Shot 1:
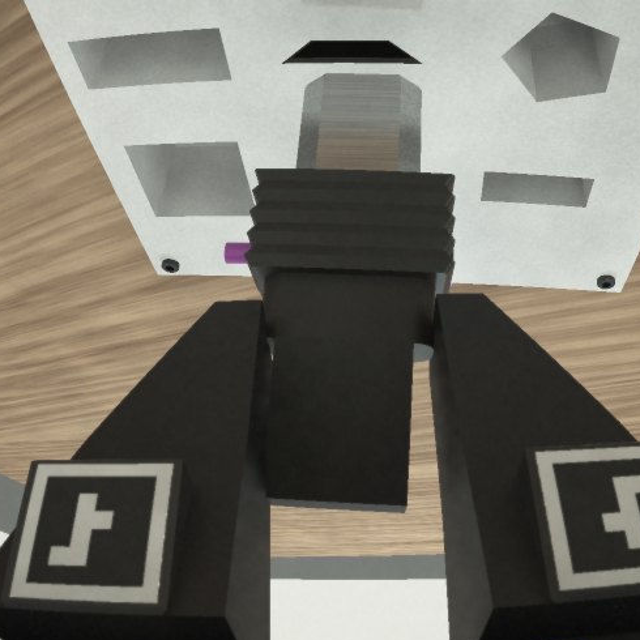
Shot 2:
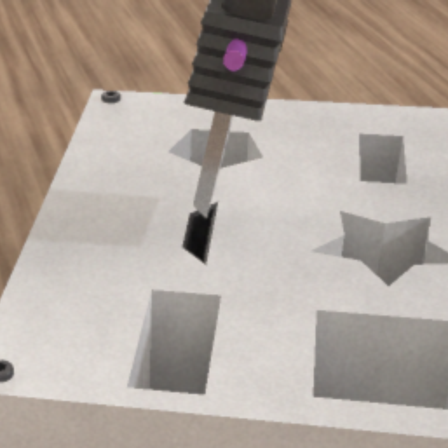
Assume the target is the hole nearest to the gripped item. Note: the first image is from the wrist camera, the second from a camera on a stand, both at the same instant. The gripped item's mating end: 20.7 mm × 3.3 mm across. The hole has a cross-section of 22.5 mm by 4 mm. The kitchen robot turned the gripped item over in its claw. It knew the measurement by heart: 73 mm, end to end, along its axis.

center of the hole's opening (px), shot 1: [350, 51]
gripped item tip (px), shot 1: [363, 79]
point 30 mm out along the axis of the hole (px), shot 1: [335, 172]
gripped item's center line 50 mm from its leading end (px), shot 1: [345, 348]
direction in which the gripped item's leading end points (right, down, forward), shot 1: [0.06, -0.96, 0.26]
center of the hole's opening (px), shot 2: [199, 231]
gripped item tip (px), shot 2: [205, 193]
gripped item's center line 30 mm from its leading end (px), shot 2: [239, 48]
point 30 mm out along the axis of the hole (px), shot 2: [206, 88]
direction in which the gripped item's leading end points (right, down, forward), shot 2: [-0.14, 0.76, 0.64]
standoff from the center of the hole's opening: 7 mm
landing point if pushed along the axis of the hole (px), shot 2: [203, 224]
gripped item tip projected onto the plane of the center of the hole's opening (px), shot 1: [365, 54]

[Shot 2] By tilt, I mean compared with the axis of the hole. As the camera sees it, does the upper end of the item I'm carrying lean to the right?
Yes

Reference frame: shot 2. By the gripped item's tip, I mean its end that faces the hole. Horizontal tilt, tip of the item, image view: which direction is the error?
Left

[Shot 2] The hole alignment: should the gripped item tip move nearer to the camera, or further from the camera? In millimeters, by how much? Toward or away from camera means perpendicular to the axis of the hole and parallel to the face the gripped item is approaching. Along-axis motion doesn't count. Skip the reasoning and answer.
nearer, 3 mm

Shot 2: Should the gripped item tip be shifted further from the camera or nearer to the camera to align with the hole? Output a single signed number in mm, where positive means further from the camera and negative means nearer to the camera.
-3

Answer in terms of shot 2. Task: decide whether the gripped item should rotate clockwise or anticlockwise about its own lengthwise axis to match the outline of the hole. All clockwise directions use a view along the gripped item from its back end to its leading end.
anticlockwise

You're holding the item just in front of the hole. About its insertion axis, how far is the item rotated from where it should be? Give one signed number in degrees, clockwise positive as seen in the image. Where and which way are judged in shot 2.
+2°

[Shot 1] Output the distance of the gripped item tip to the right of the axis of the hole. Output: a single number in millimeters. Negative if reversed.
3
